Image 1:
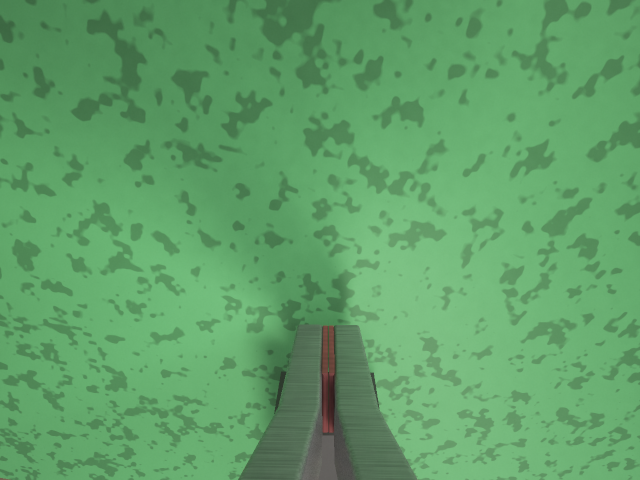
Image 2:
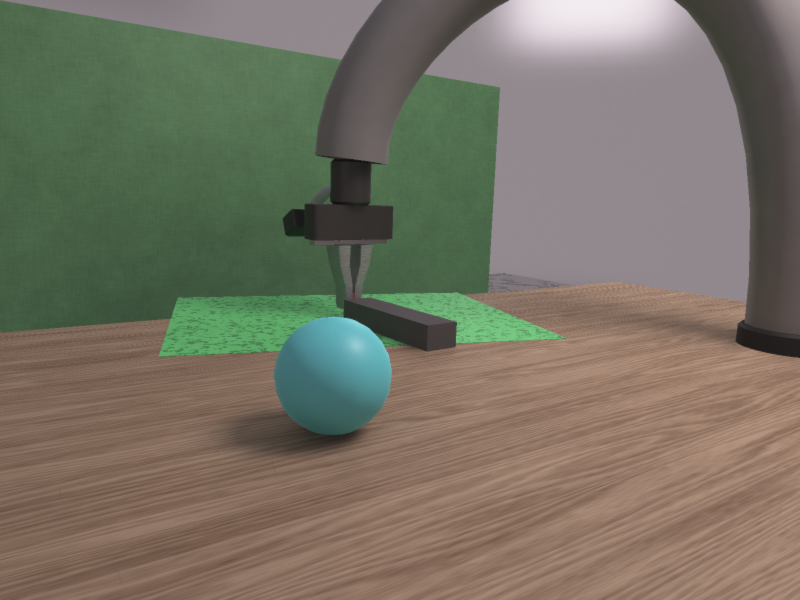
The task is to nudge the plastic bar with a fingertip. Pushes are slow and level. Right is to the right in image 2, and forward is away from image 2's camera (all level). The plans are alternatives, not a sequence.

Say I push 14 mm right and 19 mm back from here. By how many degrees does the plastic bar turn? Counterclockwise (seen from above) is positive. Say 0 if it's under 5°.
0

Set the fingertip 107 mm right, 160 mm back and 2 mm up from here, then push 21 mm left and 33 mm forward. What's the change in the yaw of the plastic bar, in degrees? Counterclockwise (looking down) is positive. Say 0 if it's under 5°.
0

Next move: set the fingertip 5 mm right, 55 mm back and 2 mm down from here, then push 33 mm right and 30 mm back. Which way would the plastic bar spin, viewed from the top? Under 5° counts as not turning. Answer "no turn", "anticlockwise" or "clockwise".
no turn
